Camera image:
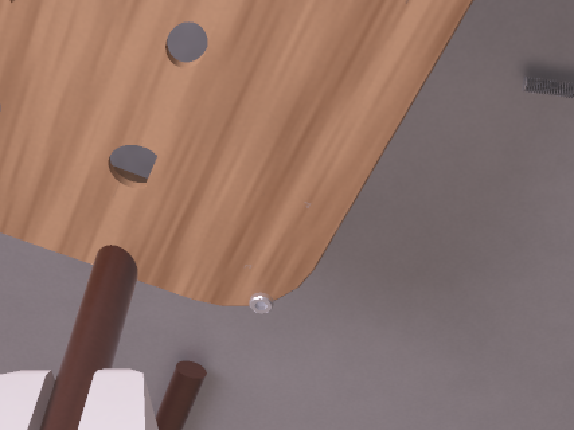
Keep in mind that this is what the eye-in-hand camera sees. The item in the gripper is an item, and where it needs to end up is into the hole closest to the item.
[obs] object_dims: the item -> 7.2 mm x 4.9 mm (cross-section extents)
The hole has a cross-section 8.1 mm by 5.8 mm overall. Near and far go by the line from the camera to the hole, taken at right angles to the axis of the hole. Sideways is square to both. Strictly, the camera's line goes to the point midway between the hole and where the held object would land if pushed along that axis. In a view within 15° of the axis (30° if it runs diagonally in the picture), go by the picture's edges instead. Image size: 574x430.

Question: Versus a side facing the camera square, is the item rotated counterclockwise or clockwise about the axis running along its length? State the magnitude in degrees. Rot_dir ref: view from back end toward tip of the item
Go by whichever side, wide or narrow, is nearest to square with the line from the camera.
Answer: 23 degrees counterclockwise
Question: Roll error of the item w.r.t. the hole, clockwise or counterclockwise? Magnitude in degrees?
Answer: 28 degrees counterclockwise
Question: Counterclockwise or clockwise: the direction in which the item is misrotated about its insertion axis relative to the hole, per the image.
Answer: counterclockwise
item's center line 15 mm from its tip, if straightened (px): (91, 357)
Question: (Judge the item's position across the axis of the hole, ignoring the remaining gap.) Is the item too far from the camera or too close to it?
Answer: Too far from the camera, by 4.1 mm.
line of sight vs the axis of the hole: 33 degrees
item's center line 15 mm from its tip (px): (89, 356)
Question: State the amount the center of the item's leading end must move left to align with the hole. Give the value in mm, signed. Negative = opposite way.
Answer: -1.0
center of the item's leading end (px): (116, 267)
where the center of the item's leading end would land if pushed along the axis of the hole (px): (173, 66)
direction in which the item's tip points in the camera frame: [0.00, -0.71, 0.71]
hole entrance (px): (186, 45)
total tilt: 1 degree
